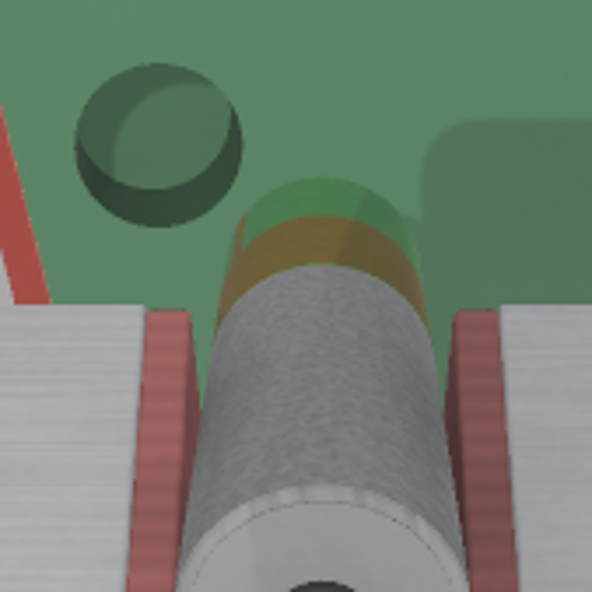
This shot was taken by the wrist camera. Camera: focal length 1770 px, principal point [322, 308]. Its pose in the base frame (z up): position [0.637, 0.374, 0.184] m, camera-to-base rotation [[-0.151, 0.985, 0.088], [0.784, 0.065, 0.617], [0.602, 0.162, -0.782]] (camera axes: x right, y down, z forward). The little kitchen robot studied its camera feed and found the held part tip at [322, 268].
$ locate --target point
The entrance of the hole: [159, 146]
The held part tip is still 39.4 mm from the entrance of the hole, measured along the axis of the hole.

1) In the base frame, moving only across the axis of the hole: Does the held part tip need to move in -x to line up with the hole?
no

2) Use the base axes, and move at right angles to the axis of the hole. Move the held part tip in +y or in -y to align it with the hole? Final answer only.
-y

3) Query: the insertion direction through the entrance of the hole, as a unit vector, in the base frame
[-0.21, 0.46, -0.86]

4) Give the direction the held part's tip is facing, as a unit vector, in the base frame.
[-0.27, 0.55, -0.79]

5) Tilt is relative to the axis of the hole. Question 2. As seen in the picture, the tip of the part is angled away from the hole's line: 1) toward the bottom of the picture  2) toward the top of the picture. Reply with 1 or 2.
2

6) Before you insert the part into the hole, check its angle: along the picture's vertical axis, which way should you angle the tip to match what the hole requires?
Down

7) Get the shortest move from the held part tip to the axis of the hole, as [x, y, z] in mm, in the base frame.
[1.6, -8.9, -5.1]

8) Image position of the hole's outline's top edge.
[156, 63]

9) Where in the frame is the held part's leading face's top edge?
[322, 175]

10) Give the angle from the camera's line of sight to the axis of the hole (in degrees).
13°

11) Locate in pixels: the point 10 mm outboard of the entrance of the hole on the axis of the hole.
[163, 172]

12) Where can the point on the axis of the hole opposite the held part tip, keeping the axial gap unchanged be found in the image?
[181, 270]
